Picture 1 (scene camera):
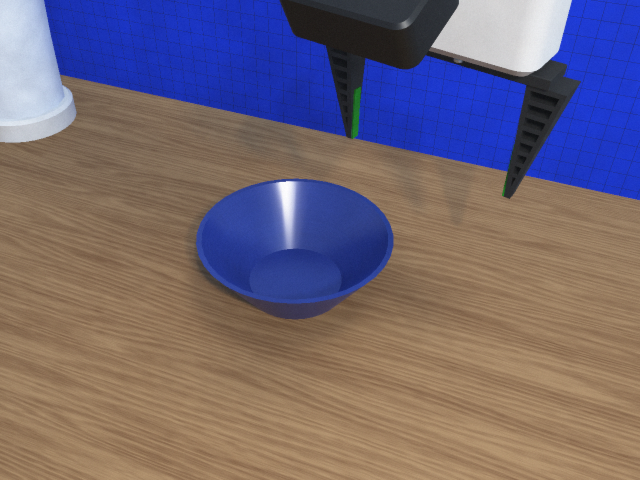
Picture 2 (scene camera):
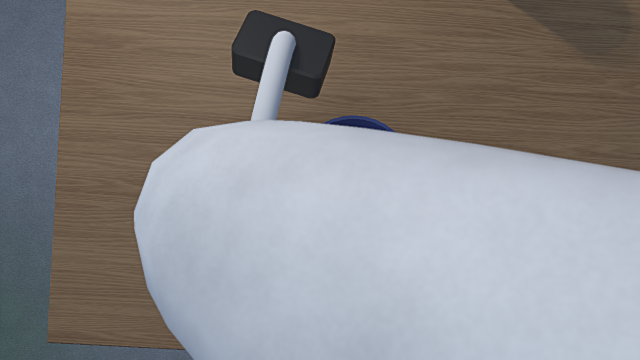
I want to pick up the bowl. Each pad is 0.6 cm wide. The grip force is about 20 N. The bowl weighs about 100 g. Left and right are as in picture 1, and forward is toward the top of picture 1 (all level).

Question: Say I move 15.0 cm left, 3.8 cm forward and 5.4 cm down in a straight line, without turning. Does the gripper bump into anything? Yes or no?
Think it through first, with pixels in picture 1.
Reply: Path of the gripper's tip: (425, 163) to (191, 195)
Height above the table: 10.5 cm to 5.2 cm
Nothing is in the way.
Answer: No
